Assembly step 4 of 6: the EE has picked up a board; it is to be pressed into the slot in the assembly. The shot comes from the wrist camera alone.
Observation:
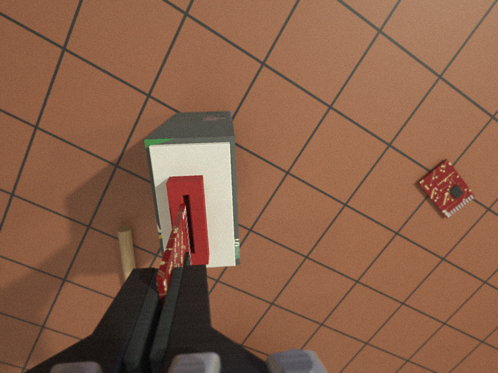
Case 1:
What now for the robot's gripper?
It's lined up and straight, so push it straight in.
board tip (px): (186, 234)
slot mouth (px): (188, 226)
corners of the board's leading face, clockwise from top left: (180, 203), (185, 202), (191, 263), (187, 264)
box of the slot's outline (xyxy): [182, 195, 194, 254]
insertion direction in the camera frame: [-0.08, -0.36, 0.93]
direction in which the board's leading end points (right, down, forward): [-0.09, -0.33, 0.94]
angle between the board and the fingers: 2.6°
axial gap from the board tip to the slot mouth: 0.61 cm
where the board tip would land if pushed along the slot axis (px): (188, 225)
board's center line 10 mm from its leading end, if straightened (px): (182, 251)
